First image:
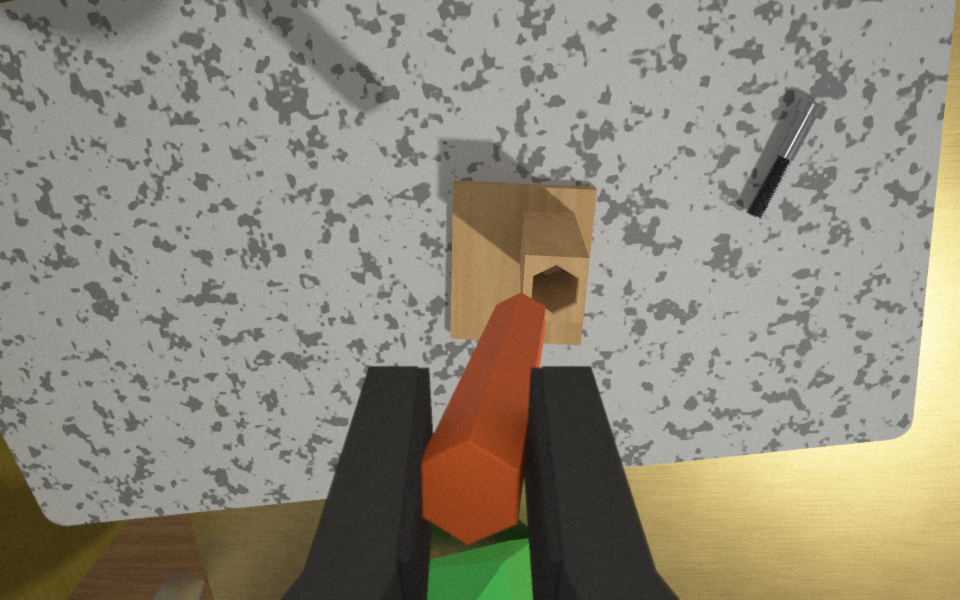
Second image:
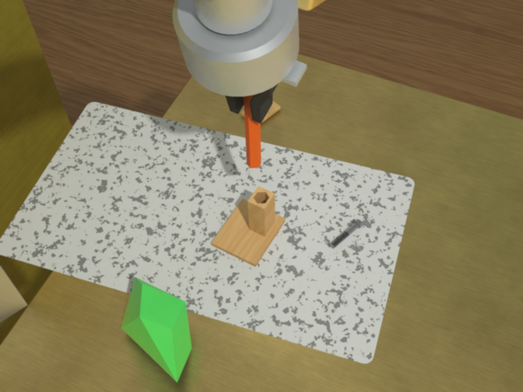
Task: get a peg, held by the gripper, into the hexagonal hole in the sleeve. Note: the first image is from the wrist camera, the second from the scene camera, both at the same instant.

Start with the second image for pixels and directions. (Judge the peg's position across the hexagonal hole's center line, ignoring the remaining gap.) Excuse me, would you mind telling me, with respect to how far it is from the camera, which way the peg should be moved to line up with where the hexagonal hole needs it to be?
Nearer the camera

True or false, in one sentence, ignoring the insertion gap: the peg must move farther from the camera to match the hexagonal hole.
False, it must not move farther from the camera.

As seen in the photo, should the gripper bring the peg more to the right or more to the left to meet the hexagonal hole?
It should bring it more to the right.

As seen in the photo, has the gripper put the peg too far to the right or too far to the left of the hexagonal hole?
It has put it too far to the left.

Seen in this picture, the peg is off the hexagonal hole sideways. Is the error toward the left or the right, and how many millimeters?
Toward the left, 5.6 mm

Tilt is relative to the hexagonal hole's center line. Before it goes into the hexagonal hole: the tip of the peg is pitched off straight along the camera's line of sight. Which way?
Toward the lens

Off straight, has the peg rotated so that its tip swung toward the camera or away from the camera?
Toward the camera

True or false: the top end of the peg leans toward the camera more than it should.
False
